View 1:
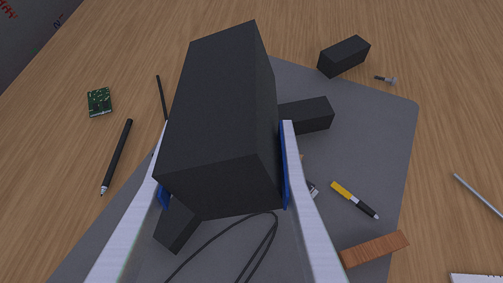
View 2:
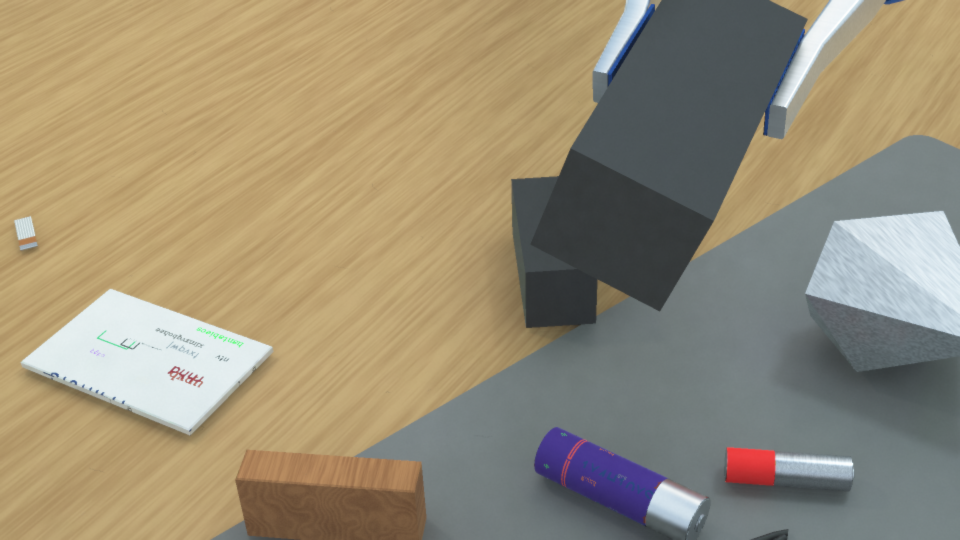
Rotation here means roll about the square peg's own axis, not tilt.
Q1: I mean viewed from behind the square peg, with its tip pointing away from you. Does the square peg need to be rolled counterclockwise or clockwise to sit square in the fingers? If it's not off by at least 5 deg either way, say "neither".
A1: Clockwise
